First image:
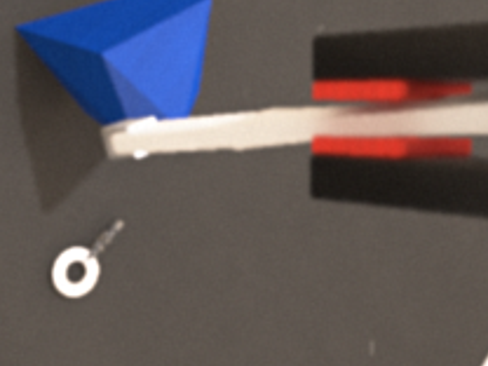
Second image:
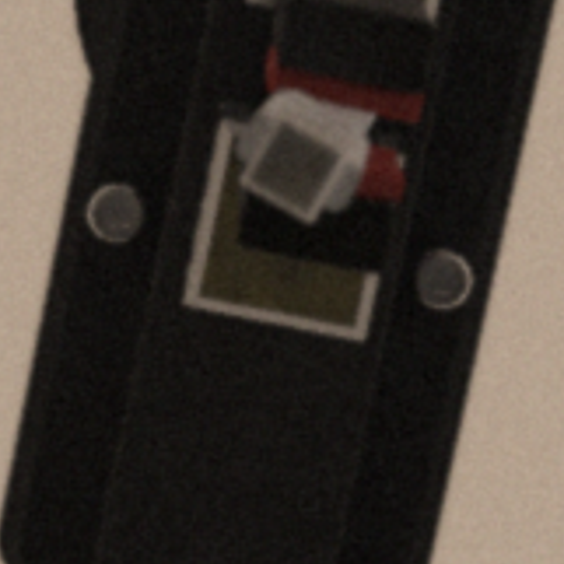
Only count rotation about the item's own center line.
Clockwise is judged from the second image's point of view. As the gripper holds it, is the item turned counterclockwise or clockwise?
clockwise
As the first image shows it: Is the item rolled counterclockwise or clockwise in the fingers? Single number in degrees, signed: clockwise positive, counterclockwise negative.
-17.5
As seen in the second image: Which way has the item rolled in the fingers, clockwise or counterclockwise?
clockwise
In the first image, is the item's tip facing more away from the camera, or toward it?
away
